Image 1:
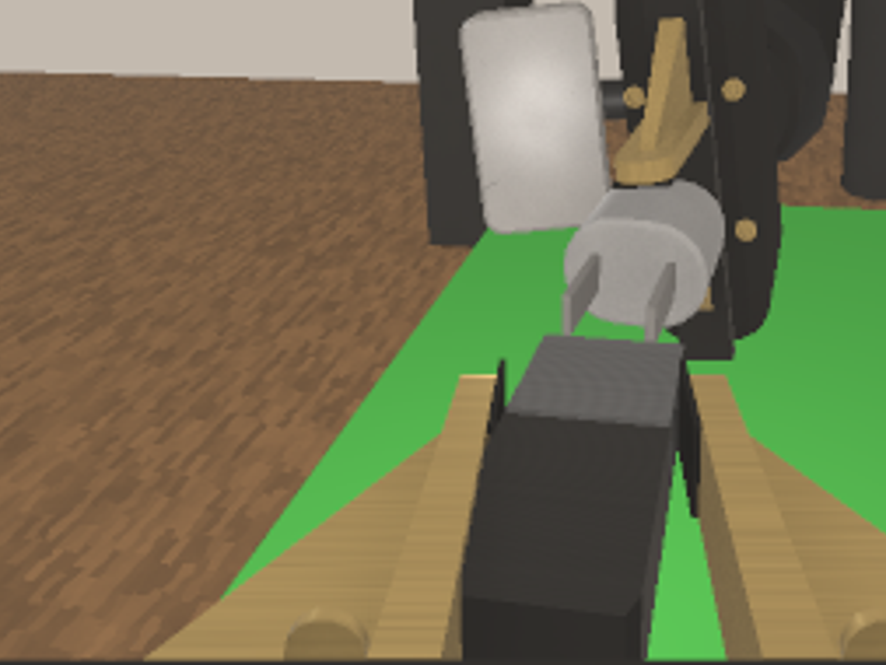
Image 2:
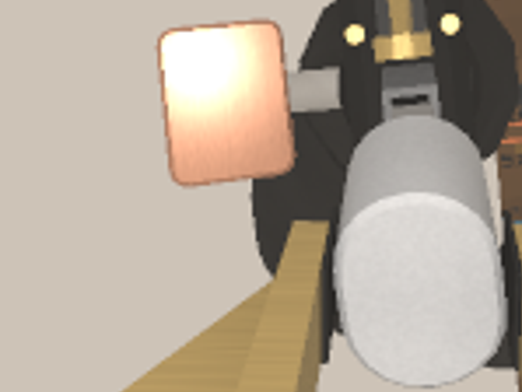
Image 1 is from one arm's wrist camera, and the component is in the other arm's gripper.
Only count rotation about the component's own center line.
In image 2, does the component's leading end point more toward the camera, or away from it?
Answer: Away
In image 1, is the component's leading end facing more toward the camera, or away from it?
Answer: Toward
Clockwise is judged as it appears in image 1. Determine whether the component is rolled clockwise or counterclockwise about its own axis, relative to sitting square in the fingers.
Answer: Clockwise
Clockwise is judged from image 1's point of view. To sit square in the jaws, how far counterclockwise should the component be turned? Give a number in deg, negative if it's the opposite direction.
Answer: 8
